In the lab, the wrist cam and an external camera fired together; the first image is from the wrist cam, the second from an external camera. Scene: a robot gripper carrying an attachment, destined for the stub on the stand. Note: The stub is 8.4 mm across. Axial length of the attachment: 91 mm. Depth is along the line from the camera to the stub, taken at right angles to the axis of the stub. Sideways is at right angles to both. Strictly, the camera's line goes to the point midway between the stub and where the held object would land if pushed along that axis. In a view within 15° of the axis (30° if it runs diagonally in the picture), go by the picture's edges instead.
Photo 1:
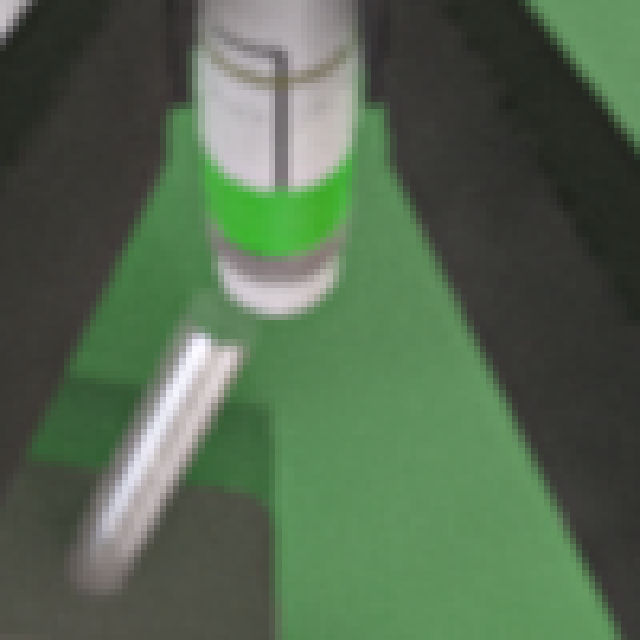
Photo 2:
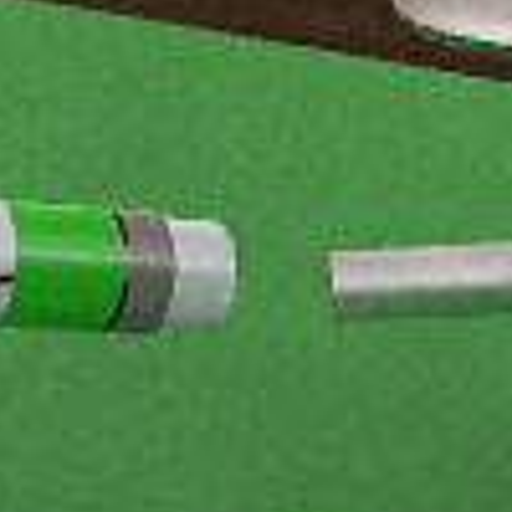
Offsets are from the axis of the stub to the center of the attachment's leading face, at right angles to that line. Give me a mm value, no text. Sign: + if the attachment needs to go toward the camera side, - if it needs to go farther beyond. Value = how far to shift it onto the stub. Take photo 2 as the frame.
1.4
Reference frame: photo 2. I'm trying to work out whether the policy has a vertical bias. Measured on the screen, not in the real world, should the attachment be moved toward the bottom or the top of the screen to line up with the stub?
Bottom
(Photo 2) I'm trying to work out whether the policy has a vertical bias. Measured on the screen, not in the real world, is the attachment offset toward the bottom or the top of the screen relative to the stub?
Top
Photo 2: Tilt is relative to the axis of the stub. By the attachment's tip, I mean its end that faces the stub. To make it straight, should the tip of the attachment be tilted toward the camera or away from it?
The tip should be tilted 21° toward the camera.
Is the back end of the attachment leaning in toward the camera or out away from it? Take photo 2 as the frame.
toward
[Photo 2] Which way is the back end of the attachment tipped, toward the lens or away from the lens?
Toward the lens
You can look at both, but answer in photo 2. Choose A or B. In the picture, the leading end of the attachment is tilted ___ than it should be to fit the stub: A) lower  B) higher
A
